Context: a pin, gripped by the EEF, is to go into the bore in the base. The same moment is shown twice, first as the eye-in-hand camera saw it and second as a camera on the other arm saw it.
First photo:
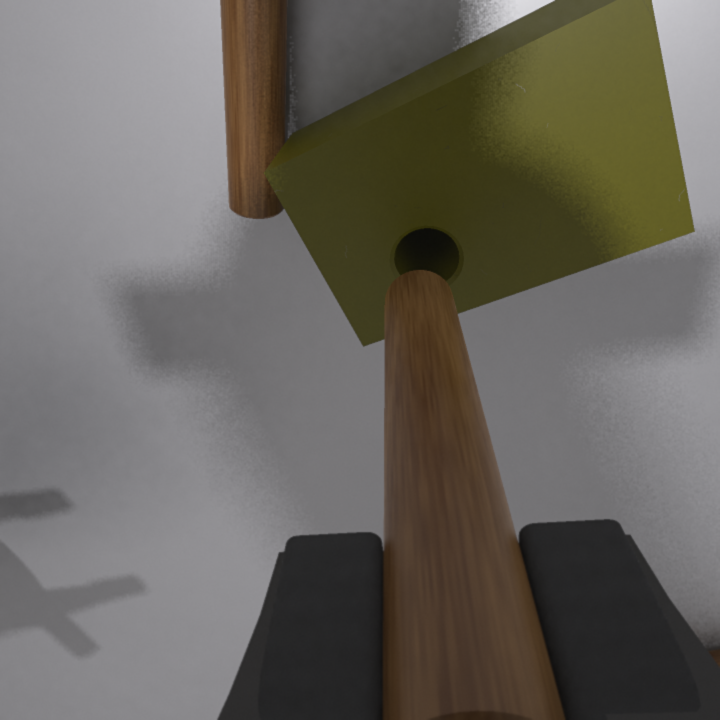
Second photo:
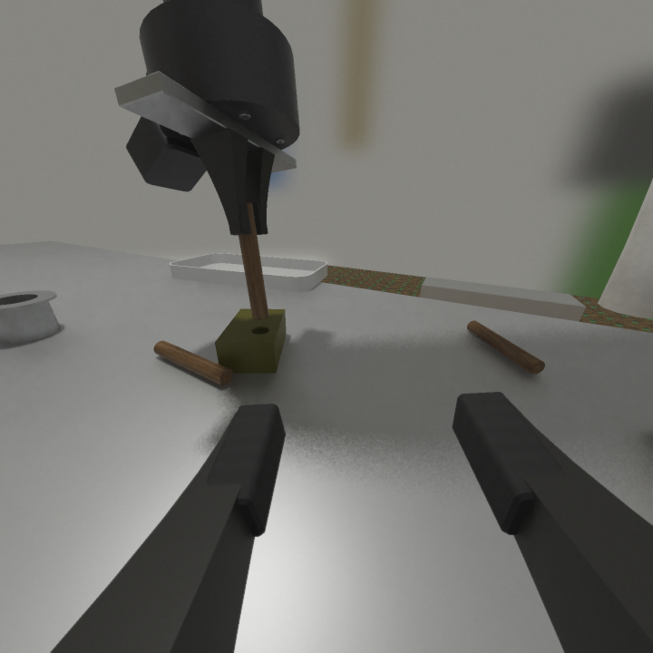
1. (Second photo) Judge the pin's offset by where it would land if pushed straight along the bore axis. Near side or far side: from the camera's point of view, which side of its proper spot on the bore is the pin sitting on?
Near side

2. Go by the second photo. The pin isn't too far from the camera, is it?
No, it isn't.

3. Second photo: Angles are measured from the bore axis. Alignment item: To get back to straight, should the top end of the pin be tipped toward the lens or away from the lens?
The top end should be tipped 8° toward the lens.

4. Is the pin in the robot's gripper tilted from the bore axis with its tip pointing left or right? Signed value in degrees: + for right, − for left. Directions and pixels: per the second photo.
3

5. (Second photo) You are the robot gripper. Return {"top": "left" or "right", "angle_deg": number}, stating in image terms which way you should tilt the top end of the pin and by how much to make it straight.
{"top": "right", "angle_deg": 3}
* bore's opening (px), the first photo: (426, 260)
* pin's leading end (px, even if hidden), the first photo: (418, 300)
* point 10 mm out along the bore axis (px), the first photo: (425, 289)
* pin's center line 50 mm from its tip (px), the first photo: (447, 530)
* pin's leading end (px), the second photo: (260, 317)
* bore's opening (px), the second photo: (260, 330)
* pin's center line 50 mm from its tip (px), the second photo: (248, 238)
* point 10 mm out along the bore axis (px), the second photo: (259, 316)
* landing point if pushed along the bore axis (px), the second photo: (262, 331)
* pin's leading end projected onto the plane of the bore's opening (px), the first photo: (420, 271)
